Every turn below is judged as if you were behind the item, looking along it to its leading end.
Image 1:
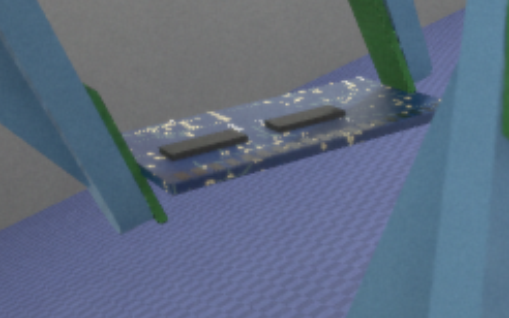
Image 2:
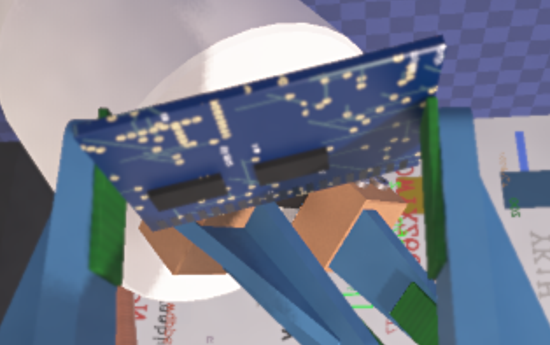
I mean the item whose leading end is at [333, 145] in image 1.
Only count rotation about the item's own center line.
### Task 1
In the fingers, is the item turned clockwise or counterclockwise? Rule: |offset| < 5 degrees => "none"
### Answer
counterclockwise
